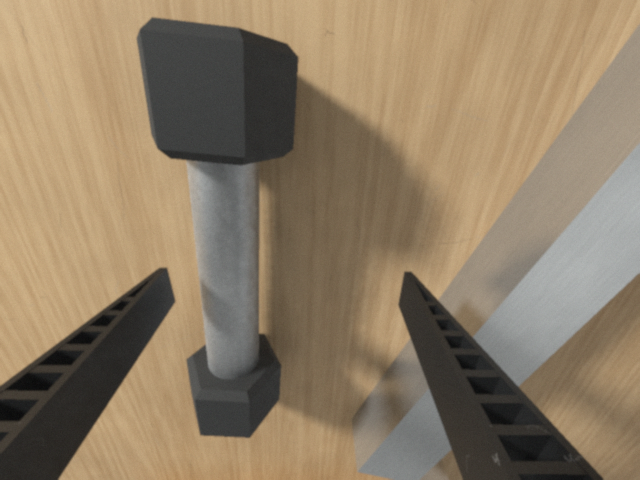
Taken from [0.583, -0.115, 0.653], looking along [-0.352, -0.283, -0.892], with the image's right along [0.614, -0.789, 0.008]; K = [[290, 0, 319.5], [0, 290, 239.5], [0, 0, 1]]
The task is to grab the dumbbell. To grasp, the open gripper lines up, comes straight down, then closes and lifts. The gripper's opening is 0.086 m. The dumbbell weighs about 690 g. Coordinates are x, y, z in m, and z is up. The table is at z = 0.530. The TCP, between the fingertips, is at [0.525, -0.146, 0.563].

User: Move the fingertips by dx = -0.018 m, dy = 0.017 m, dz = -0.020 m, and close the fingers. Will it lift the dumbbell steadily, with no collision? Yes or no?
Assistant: Yes

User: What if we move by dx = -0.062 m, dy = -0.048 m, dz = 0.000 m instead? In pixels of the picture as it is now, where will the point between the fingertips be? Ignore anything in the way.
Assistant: [294, 416]

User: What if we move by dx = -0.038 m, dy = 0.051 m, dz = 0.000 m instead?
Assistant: [115, 283]

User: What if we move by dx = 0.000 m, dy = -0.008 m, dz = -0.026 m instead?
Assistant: [307, 262]

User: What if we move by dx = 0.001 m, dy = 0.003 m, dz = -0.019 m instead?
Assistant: [286, 256]

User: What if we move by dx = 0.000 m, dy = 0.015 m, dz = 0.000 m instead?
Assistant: [254, 266]

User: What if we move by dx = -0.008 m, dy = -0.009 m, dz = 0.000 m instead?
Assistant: [293, 310]

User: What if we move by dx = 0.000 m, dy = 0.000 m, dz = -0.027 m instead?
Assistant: [292, 251]
